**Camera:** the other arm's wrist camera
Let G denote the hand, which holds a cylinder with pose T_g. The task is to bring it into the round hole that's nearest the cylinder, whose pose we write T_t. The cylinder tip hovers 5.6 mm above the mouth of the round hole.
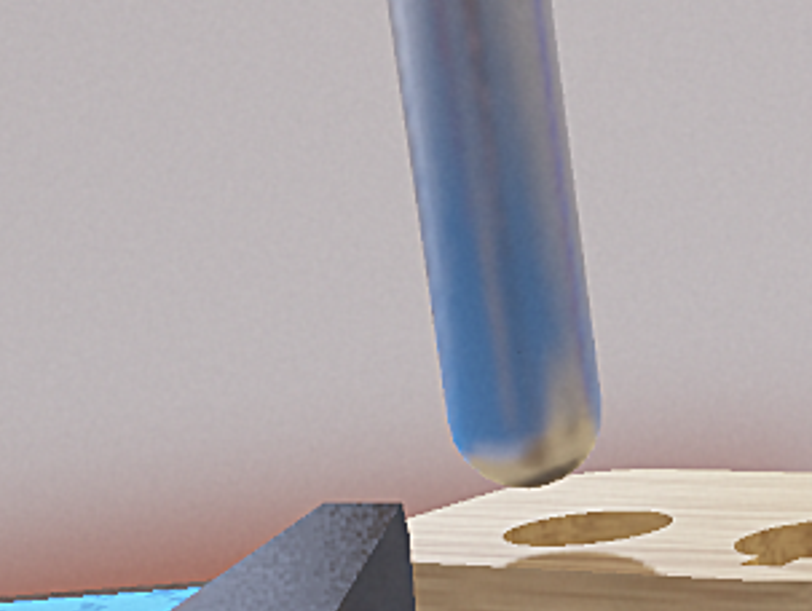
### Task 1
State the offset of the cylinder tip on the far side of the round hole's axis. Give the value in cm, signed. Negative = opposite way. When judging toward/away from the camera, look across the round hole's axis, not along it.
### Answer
-0.4
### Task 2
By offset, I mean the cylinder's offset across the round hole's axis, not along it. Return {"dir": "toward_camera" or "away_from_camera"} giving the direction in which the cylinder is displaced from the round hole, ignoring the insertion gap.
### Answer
{"dir": "toward_camera"}
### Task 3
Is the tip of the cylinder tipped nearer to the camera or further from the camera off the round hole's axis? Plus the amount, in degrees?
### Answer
5° further
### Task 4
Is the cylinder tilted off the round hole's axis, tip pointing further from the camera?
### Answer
Yes
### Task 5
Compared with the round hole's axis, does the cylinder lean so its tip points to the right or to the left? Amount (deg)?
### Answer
1° right
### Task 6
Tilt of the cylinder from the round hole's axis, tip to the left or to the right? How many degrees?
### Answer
1° right
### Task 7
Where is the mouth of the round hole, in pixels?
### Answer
(587, 527)
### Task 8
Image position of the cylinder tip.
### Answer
(534, 484)
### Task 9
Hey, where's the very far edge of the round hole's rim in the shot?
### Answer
(585, 512)
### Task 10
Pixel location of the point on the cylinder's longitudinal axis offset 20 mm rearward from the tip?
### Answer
(508, 286)
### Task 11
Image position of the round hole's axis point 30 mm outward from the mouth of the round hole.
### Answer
(556, 231)
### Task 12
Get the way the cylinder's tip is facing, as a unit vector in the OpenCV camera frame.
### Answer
[0.10, 0.95, 0.30]
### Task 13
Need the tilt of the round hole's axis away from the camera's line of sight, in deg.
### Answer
79
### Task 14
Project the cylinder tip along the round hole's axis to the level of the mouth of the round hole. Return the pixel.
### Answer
(541, 539)
